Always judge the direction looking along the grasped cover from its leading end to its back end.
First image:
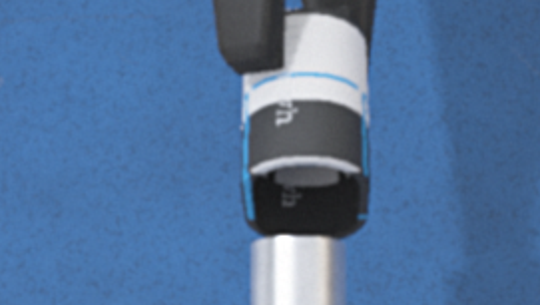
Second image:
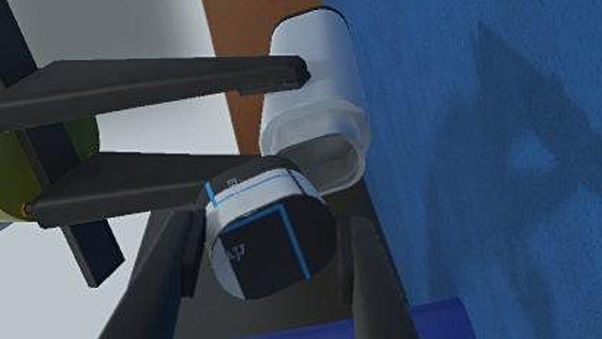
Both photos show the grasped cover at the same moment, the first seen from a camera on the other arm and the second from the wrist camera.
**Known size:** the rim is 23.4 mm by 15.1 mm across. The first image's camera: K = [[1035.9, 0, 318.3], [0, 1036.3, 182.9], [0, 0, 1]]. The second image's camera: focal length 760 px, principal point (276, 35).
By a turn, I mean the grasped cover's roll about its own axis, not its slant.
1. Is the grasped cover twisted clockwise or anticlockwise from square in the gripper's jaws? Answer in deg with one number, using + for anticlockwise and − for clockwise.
-22
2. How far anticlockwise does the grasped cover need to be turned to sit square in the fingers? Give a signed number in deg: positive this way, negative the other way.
22
